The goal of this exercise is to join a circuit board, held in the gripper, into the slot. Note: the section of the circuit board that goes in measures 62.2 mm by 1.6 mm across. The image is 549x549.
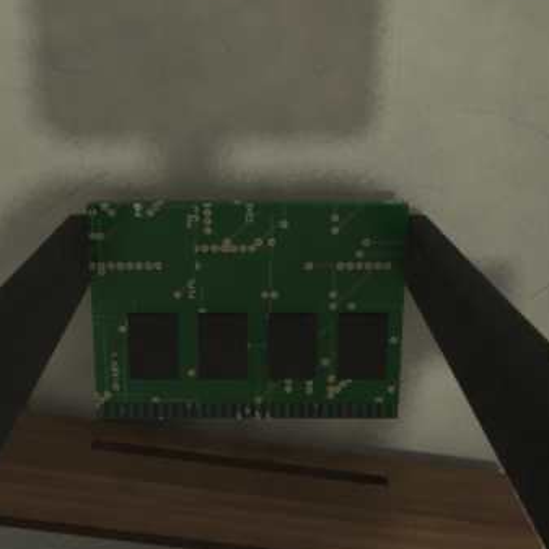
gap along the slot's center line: 11 mm
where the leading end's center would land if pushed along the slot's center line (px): (240, 460)
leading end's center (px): (247, 416)
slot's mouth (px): (240, 460)

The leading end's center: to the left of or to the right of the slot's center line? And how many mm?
0 mm

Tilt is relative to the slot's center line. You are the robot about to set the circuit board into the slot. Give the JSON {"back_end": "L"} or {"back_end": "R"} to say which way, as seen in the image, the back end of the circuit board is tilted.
{"back_end": "L"}

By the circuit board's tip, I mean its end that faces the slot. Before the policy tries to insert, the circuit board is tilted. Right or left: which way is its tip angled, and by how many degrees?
Right, 8 degrees
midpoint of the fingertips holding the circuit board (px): (247, 242)
